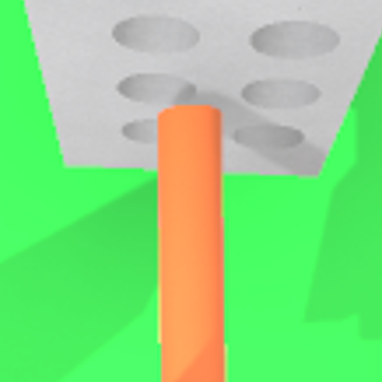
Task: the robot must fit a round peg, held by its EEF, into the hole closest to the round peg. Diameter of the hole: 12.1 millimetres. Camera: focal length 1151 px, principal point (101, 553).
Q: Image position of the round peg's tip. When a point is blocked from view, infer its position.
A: (189, 116)

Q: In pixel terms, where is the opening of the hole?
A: (156, 89)

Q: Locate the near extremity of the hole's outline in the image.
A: (157, 73)

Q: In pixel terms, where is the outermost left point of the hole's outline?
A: (117, 87)

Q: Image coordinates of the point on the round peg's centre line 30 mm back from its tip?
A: (192, 311)

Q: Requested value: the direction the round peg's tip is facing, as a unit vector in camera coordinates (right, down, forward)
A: [-0.02, -1.00, -0.02]

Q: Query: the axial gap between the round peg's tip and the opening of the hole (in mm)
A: 3.1 mm

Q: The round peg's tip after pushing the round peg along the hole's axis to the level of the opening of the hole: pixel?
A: (190, 95)

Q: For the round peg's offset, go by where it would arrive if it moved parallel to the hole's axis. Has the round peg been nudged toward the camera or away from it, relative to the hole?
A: Away from it

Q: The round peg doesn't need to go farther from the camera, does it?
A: No, it doesn't.

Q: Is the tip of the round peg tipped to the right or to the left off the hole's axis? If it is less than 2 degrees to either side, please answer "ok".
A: left

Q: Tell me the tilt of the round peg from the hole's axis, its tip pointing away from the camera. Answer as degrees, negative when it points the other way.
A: -1

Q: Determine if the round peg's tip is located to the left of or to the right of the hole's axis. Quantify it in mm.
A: right, 5.3 mm

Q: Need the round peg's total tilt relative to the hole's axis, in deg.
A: 4 degrees
